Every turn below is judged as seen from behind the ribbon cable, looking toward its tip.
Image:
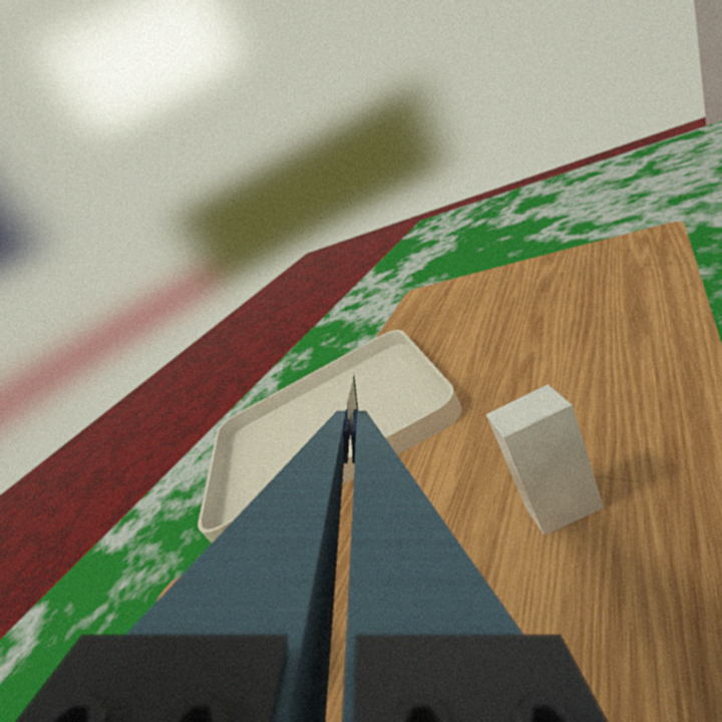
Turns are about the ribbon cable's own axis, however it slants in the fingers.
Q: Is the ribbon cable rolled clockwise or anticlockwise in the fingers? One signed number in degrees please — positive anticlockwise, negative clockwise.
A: 6
